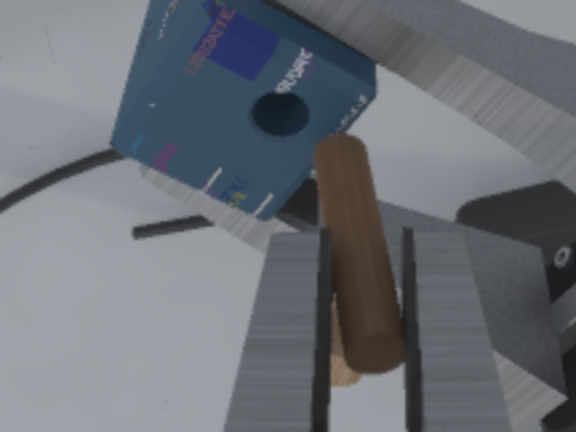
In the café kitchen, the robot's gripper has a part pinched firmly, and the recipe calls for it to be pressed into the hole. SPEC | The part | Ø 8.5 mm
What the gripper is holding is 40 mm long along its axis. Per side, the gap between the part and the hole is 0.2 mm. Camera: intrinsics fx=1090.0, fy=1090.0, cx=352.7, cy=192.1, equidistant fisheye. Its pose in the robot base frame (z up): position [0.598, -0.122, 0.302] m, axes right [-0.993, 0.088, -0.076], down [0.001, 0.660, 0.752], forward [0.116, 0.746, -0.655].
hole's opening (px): (280, 116)
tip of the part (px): (340, 154)
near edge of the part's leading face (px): (341, 133)
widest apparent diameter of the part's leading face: 54 px
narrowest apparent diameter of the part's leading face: 41 px
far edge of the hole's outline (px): (279, 139)
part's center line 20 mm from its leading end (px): (356, 244)
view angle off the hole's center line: 38 degrees
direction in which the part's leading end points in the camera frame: [-0.13, -0.67, 0.73]
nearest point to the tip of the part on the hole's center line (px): (279, 124)
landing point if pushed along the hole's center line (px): (340, 146)
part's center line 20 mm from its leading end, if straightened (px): (338, 244)
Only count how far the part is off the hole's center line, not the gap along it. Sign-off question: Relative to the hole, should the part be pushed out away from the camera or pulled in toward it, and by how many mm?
In toward the camera, 5 mm
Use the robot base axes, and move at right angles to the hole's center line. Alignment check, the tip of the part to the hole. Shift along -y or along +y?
-y
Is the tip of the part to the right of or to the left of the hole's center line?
right
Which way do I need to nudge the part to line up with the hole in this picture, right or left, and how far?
Left, 10 mm
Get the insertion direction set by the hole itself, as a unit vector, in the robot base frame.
[0.08, 0.11, -0.99]
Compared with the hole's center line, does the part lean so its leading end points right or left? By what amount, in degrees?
8 degrees left
